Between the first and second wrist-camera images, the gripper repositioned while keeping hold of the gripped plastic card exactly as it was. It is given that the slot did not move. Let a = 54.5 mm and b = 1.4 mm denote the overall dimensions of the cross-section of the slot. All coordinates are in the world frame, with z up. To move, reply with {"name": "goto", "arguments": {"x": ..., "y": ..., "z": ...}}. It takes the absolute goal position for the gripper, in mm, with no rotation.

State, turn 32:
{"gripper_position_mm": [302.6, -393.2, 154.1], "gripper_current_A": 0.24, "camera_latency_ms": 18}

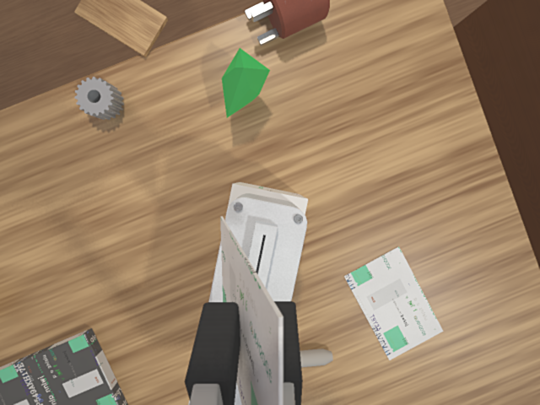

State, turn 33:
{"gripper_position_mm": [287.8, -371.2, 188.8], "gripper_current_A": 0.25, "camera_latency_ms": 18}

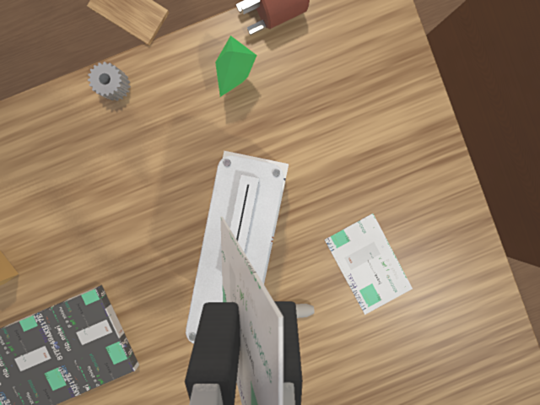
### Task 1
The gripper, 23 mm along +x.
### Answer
{"name": "goto", "arguments": {"x": 310.8, "y": -371.2, "z": 188.8}}
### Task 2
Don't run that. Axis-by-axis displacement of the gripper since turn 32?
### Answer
[-14.8, 22.0, 34.7]
